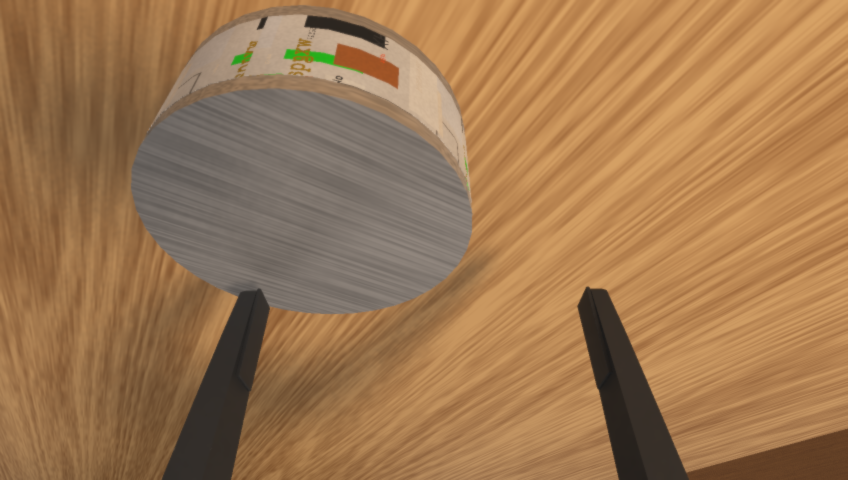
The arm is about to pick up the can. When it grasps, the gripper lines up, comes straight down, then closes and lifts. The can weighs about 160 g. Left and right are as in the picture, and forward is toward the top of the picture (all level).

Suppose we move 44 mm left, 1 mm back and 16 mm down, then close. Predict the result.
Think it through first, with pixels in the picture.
Open fingertips: (133, 257) and (426, 255)
Their height above the table: 26 mm
Way in: a finger hits the can at (427, 269).
Answer: A finger hits the can on the way in.
